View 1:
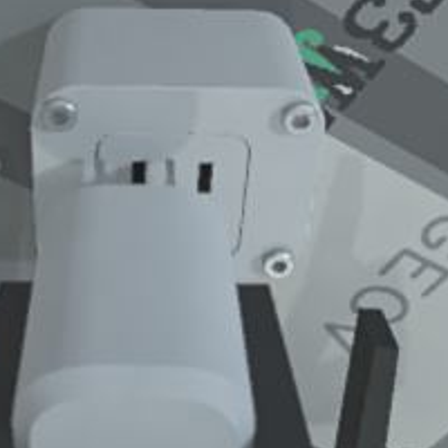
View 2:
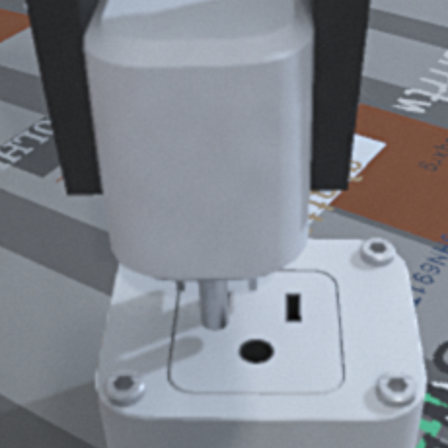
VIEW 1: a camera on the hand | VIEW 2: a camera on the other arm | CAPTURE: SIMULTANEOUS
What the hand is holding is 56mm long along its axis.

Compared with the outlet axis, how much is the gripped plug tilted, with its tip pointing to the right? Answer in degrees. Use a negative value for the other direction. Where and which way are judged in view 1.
1
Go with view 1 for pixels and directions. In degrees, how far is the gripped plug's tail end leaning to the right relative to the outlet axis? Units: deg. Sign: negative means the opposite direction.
-1
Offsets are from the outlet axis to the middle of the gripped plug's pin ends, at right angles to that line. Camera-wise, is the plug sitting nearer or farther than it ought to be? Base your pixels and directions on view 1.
nearer
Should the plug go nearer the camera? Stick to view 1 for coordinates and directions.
No
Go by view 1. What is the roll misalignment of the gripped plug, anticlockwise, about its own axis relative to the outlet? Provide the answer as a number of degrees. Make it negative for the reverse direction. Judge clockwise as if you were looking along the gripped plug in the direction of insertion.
1
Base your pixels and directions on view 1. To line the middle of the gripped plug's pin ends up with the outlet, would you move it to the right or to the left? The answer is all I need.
right
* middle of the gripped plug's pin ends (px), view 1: (135, 192)
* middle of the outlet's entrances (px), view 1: (170, 199)
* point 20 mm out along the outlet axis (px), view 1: (176, 274)
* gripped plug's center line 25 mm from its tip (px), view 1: (134, 293)
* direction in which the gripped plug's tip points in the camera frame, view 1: [0.01, -0.48, 0.88]
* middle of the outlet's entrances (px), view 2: (256, 327)
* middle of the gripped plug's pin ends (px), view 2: (216, 300)
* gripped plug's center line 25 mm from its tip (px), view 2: (209, 179)
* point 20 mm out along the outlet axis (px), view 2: (256, 234)
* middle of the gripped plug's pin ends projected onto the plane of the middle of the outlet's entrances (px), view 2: (217, 312)
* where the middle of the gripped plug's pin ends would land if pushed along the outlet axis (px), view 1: (134, 183)
